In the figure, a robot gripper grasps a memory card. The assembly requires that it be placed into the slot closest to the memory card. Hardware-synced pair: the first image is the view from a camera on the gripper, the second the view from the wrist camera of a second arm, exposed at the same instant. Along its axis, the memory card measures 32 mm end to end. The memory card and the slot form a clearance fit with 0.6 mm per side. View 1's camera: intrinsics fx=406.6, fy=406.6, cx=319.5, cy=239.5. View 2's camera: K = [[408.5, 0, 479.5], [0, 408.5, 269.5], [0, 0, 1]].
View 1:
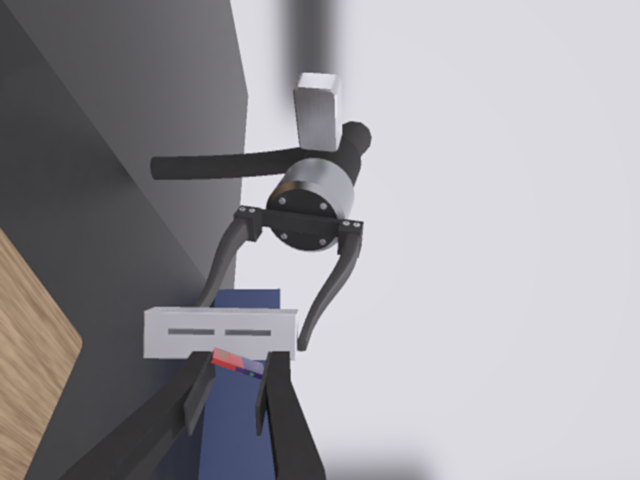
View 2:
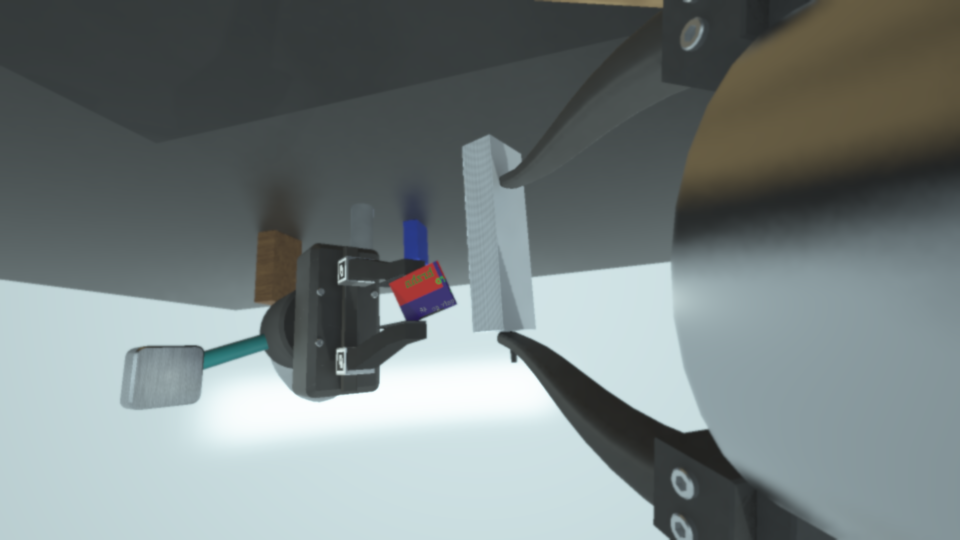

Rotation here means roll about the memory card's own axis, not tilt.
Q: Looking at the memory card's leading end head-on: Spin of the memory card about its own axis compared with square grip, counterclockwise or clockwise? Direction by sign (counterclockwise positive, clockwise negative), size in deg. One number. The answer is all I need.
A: 21
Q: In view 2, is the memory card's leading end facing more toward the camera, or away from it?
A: Toward
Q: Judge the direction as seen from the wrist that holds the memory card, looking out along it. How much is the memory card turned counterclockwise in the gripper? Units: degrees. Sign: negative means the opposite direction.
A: -21
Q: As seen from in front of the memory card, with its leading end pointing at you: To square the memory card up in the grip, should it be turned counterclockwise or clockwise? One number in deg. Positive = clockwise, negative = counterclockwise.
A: 21
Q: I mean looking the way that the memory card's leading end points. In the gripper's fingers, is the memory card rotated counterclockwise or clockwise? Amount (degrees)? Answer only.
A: 21 degrees clockwise
